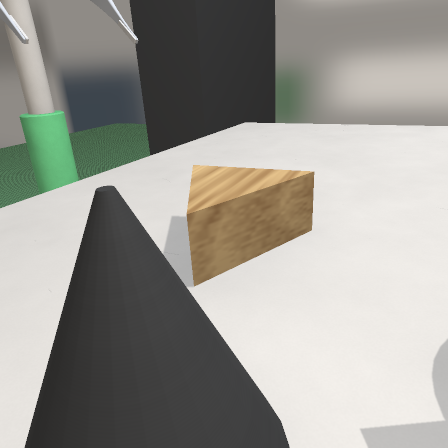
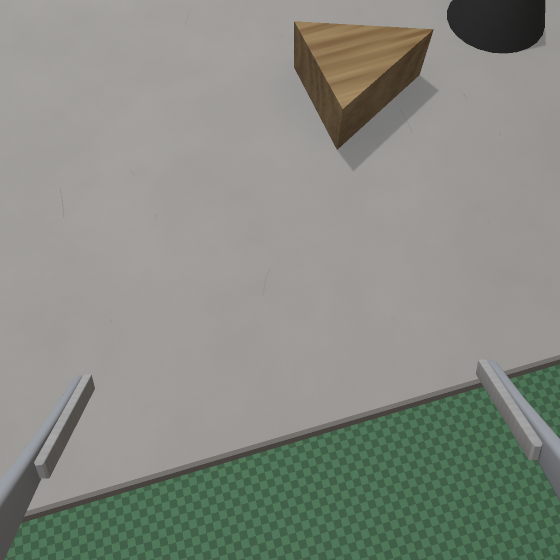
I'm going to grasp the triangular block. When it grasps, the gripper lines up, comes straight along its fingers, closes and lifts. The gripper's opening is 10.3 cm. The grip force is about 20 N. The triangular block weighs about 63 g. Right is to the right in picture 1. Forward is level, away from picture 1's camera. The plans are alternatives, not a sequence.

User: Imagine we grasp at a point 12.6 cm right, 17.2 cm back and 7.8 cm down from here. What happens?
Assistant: The fingers miss it, and close on air.

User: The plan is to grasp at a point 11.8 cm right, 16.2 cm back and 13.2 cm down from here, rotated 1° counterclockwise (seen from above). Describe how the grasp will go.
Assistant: A finger hits the table on the way in.
